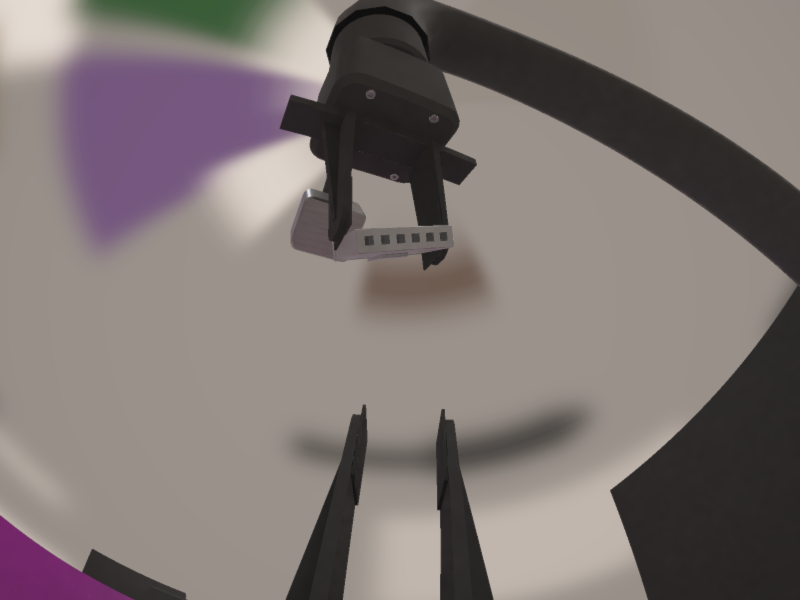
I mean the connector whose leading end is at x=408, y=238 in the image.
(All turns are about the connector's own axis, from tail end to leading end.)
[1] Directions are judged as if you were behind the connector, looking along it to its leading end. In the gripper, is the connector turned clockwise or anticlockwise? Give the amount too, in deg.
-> 16° clockwise

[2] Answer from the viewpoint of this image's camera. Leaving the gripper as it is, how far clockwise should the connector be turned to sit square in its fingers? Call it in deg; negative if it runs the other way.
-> 16

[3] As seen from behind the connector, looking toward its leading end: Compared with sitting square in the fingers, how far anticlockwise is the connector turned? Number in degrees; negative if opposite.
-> -16
